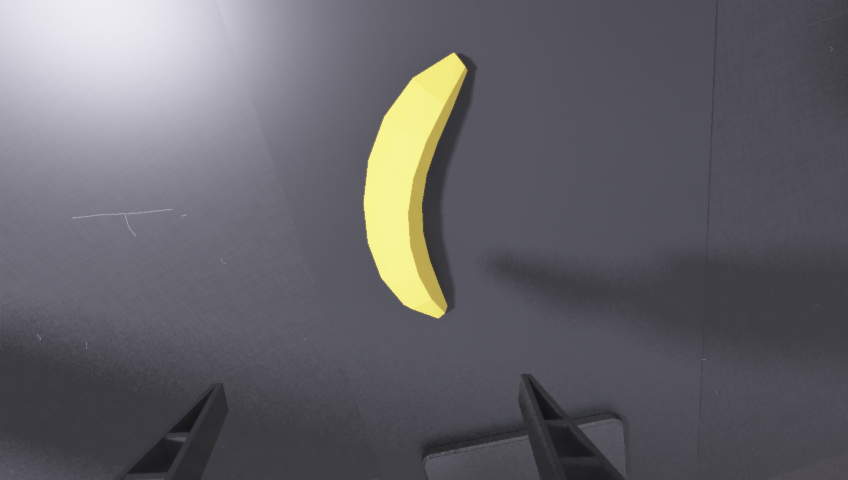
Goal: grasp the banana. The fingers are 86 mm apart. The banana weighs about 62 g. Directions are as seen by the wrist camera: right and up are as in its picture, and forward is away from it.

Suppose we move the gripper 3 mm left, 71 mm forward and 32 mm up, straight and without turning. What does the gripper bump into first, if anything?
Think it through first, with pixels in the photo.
Path of the gripper's tip: [374, 392] to [383, 268]
Height above the table: 137 mm to 58 mm
Nothing is in the way.
Answer: Nothing
